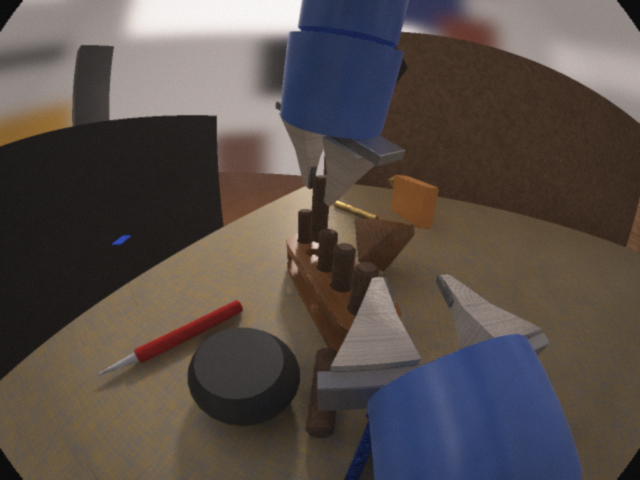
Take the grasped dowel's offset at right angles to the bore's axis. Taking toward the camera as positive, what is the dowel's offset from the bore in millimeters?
-2.5 mm
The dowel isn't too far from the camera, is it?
Yes, it is.
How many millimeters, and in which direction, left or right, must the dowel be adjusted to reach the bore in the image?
2.5 mm, left
